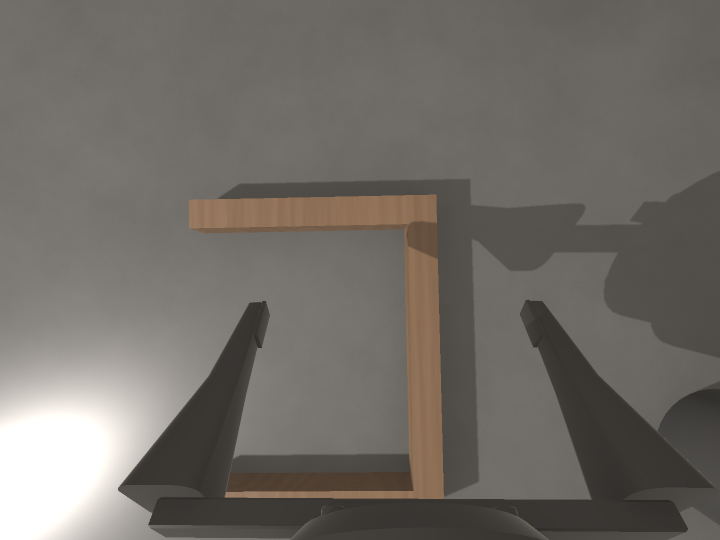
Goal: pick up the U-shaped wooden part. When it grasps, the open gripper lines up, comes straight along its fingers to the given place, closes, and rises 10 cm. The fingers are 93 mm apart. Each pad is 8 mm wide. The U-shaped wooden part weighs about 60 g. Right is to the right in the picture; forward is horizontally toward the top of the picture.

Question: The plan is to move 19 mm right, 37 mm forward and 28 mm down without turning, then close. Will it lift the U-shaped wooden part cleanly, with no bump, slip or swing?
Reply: No.

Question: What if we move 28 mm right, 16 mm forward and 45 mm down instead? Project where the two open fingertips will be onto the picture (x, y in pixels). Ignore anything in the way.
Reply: [350, 269] and [539, 268]

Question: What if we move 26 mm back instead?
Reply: [267, 380] and [523, 380]
